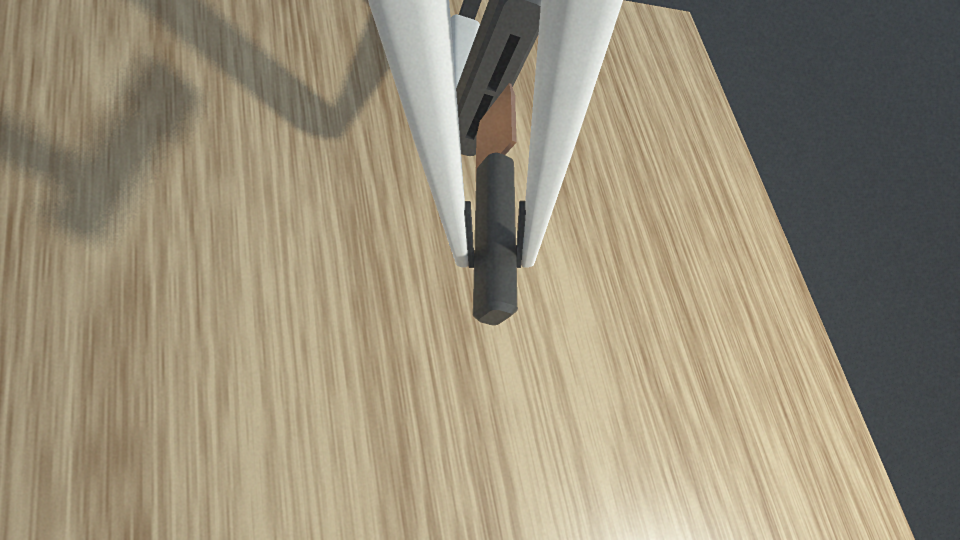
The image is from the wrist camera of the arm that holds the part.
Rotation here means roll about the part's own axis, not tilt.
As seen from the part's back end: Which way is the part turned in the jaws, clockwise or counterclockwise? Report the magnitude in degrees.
clockwise, 31.6°
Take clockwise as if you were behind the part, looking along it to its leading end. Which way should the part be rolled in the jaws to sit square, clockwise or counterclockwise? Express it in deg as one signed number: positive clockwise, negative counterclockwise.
-31.6
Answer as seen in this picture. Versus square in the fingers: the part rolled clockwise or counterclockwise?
clockwise
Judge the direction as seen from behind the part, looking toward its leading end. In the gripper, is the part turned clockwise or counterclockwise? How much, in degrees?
clockwise, 31.6°
